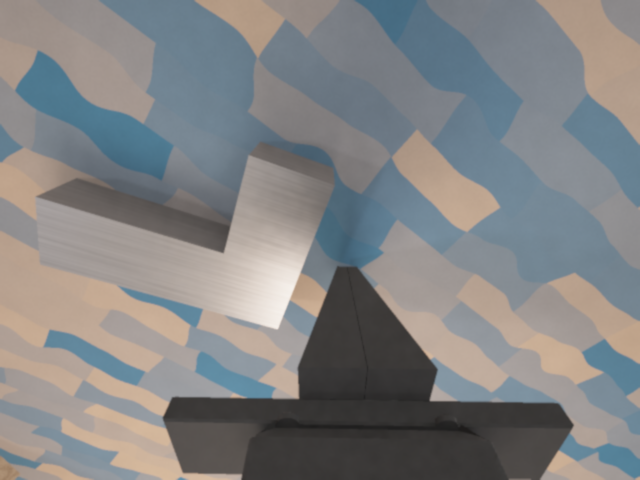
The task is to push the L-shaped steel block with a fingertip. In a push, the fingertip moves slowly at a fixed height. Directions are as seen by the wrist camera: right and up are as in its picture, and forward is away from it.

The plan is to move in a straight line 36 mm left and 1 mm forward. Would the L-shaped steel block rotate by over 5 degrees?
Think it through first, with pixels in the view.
The push goes from (346, 278) to (260, 278).
In the view, it goes mostly left.
The center of mass is at (207, 243). Projected to the push's height, it's at (211, 237).
The push's line passes below the center of mass.
Pushing left, below the center of mass, turns it clockwise.
Answer: Yes

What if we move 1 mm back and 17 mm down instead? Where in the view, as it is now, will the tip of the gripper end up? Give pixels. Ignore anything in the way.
(346, 319)

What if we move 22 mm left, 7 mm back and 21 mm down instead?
(292, 334)
